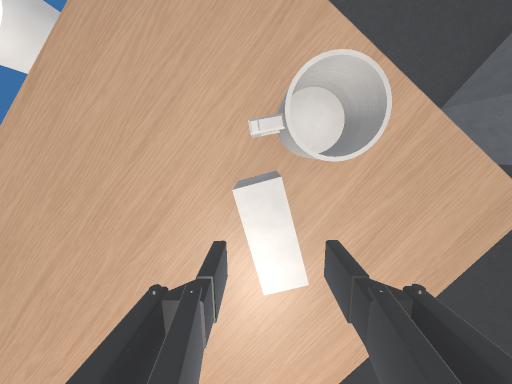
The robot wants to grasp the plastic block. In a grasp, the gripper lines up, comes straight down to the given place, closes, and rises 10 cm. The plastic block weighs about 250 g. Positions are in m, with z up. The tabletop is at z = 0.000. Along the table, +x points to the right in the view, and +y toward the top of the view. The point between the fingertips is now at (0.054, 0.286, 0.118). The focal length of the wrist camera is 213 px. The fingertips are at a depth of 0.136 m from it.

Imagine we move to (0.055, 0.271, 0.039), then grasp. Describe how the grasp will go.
It's held firmly, and lifts cleanly.
